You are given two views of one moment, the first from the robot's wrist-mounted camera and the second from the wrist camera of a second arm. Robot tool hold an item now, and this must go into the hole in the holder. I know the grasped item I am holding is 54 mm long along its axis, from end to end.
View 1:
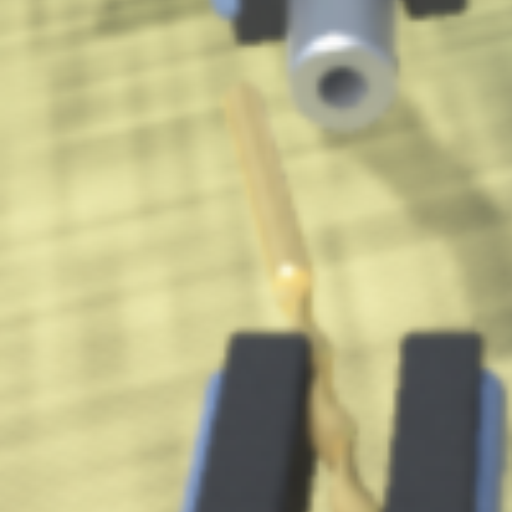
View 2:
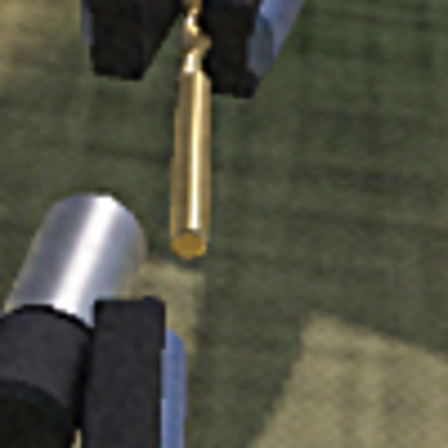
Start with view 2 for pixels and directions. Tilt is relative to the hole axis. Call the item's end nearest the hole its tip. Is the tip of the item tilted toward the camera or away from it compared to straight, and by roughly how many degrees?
Toward the camera, 4°
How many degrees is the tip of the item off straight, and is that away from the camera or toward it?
4°, toward the camera
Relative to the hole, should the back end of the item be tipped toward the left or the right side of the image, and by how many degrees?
Toward the right side, 10 degrees
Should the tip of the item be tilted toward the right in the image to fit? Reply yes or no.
no
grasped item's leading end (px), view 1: (242, 97)
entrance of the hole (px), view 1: (342, 88)
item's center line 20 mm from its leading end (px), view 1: (284, 248)
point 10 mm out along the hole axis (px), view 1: (342, 161)
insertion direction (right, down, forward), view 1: [-0.08, -0.49, 0.87]
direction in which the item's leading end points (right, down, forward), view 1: [-0.27, -0.47, 0.84]
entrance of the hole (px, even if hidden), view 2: (94, 235)
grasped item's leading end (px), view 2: (188, 245)
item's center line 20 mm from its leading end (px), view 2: (192, 110)
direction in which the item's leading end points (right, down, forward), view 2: [0.01, 0.50, -0.87]
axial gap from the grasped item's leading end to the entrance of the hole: 0 mm
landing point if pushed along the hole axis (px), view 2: (187, 248)
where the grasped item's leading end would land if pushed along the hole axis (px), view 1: (242, 94)
